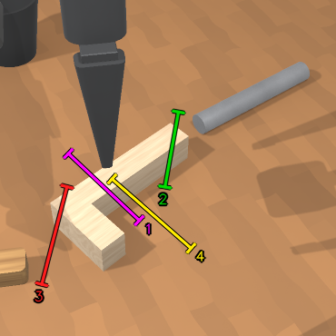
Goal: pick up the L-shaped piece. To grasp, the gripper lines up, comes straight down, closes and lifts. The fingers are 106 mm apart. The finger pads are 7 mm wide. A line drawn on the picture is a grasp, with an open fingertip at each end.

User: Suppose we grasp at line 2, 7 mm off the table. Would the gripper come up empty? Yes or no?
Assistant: Yes
